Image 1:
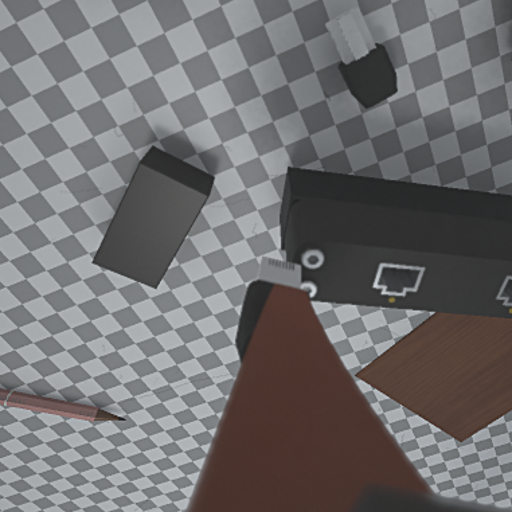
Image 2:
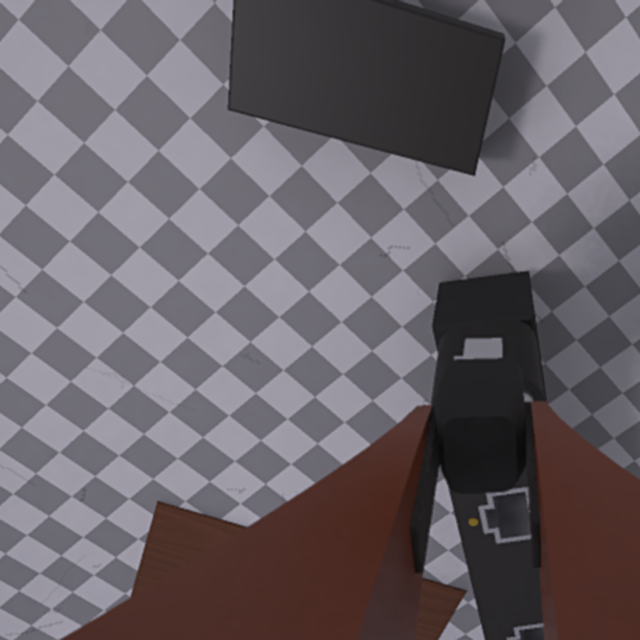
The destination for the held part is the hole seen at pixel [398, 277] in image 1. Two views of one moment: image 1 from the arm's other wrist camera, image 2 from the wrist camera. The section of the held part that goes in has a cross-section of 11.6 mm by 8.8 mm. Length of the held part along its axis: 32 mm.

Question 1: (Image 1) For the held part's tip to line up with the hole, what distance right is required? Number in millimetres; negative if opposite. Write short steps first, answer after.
Leading end at [279, 269], hole at [398, 277]
Gap along the axis ≈ 1.6 mm
Pushed straight in, it lands at [278, 265]
Its miss has a component of 112.7 px left
Scale that way ≈ 3.27 px/mm
Offset = 112.7 / 3.27 = 34.5 mm
Answer: 34.5

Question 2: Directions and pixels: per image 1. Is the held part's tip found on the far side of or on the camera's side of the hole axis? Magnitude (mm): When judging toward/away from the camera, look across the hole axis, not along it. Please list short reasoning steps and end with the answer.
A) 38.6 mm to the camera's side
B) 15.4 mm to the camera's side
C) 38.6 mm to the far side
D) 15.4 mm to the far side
Image 1: leading end at [279, 269], hole at [398, 277]
Image 2: leading end at [485, 367], hole at [512, 515]
Let g be the gap along the axis, d the offset away from image 1's camera, and s the offset to the right in image 1
s ≈ -34.5 mm
In image 1 it looks -15.5 mm out along the axis: 0.66 g + 0.74 d + 0.15 s = -15.5
In image 2 it looks -4.0 mm across the axis (right is positive): -0.86 d + 0.5 s = -4.0
Solving: g = 1.6 mm, d = -15.4 mm
Answer: B

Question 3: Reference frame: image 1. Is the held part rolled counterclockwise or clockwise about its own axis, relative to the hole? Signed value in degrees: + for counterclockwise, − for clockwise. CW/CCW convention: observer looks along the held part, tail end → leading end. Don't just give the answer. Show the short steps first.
Across its leading end, its midline runs from [260, 264] to [297, 273]
Matched to the hole, that would run from [259, 266] to [298, 271]
So it's rolled about 6° clockwise
Answer: -6

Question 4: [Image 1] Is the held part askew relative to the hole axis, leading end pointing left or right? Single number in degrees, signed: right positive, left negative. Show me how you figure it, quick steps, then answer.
Leading end at [279, 269]
10 mm back along its center line: [277, 290]
If it were straight, that would be at [279, 291]
The difference has a component of 2.6 px left
At about 3.62 px/mm, that's 2.6 / 3.62 = 0.7 mm
Its tail end leans asin(0.7 / 10) = 4° that way, so its leading end points right
Answer: 4
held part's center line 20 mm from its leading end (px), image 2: [482, 416]
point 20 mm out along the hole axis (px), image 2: [515, 583]
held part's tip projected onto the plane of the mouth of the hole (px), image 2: [485, 363]
